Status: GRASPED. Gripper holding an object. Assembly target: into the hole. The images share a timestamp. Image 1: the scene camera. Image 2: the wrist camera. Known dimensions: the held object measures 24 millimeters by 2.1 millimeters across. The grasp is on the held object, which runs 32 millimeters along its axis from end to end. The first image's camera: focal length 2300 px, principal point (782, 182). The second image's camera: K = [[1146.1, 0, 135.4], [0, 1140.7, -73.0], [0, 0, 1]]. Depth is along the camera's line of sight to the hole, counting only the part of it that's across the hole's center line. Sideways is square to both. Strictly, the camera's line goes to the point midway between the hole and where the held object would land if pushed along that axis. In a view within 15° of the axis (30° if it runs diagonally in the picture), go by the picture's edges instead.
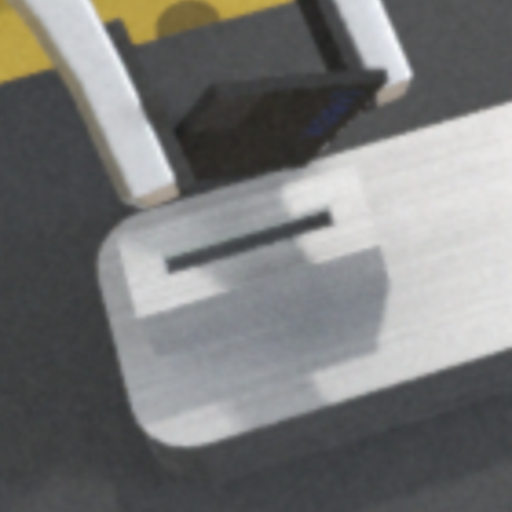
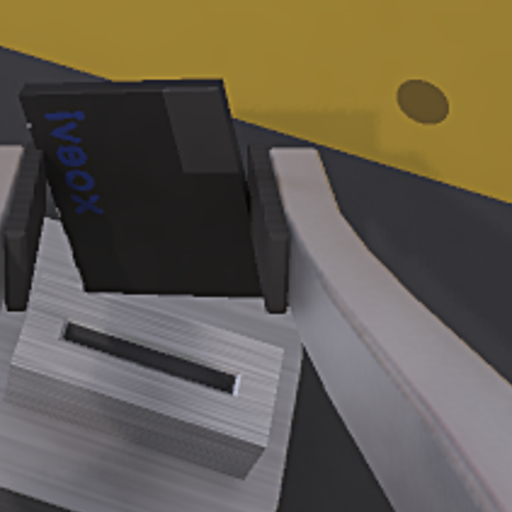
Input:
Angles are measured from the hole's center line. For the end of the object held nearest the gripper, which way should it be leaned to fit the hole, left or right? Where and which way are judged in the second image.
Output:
right
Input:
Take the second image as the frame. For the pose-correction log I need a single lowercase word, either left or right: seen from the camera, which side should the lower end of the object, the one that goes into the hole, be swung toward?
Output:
left
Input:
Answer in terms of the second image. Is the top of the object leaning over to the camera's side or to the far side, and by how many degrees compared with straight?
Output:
To the far side, 12 degrees.
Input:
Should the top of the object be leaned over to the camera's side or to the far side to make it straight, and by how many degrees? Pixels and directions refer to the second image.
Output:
To the camera's side, 12 degrees.
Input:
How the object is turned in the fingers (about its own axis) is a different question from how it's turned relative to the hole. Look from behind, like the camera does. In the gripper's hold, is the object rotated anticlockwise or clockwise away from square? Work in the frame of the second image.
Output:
It's rotated clockwise by 14 degrees.
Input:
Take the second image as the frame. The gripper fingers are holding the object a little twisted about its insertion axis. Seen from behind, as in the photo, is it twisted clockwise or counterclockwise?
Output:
Clockwise
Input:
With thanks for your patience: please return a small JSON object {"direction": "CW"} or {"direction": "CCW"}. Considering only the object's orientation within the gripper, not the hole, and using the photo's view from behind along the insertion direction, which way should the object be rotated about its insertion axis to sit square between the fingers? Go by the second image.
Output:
{"direction": "CCW"}
